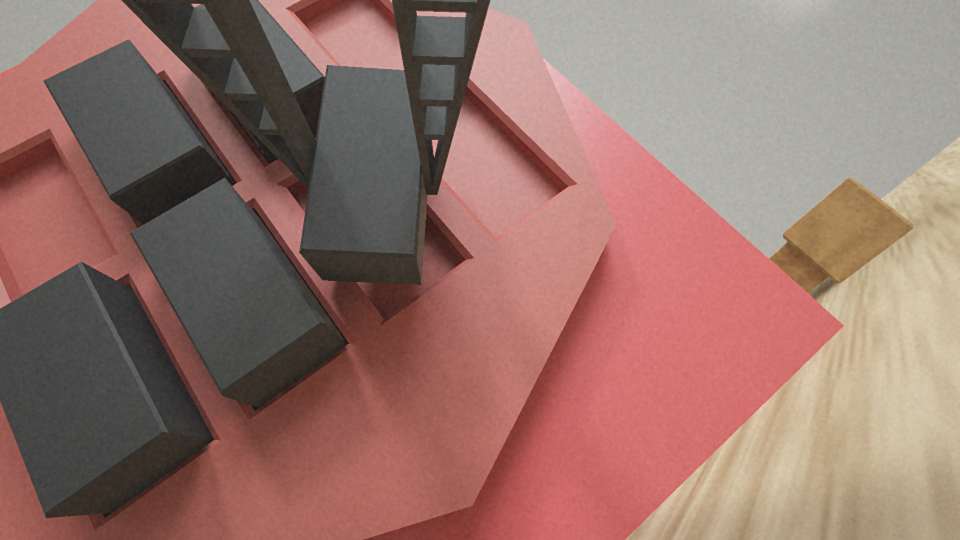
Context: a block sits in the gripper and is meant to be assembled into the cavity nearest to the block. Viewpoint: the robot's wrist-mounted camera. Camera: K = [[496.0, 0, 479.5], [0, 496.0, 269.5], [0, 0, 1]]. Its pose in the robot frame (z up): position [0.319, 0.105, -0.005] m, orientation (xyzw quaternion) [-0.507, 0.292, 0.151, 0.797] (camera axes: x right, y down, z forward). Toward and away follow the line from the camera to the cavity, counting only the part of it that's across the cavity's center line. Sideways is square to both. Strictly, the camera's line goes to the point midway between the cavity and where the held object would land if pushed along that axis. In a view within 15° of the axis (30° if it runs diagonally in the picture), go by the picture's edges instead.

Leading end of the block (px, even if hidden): (381, 197)
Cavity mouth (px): (371, 219)
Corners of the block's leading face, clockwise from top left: (346, 120), (429, 125), (419, 283), (326, 278)
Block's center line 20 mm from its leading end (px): (369, 155)
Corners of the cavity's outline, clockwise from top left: (284, 184), (363, 137), (465, 257), (382, 316)
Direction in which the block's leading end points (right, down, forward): [-0.07, 0.30, 0.95]
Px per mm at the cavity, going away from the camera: 3.5
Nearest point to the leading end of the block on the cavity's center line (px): (369, 213)
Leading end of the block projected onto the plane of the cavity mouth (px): (383, 204)

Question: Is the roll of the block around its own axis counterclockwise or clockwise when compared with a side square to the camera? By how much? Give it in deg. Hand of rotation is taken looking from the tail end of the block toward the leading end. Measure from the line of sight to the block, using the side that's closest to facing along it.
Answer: Clockwise, 19.2°

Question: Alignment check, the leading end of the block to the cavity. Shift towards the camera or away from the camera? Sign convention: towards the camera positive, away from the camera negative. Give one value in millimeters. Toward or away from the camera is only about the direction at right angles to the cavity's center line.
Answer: +3.2

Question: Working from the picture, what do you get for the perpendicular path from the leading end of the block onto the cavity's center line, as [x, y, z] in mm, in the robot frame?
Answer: [-4.7, 0.4, -2.0]

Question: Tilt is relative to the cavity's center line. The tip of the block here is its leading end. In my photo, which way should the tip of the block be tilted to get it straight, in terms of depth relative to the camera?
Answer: Toward the camera

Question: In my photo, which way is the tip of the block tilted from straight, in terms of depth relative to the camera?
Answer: Away from the camera

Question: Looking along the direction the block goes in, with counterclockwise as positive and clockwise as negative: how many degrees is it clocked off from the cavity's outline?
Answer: -39.7°

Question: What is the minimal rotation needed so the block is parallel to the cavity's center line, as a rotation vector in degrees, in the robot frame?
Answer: [-7, 1, 0]

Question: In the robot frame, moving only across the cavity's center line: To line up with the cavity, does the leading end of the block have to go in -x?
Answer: Yes

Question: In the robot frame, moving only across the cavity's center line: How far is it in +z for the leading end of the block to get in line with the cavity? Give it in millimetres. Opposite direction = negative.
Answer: -2.0

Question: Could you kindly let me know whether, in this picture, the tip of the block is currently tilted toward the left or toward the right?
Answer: The tip is tilted toward the left.
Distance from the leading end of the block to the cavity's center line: 5.2 mm
